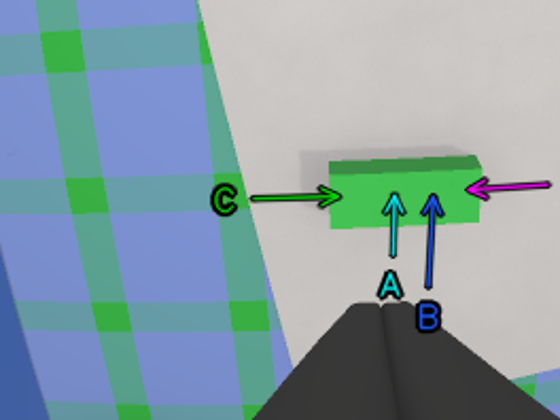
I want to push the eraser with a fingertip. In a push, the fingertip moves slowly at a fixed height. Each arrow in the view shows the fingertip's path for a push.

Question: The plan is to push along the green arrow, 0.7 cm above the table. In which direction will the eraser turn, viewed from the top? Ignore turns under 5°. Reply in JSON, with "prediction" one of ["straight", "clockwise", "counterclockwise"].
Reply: {"prediction": "straight"}
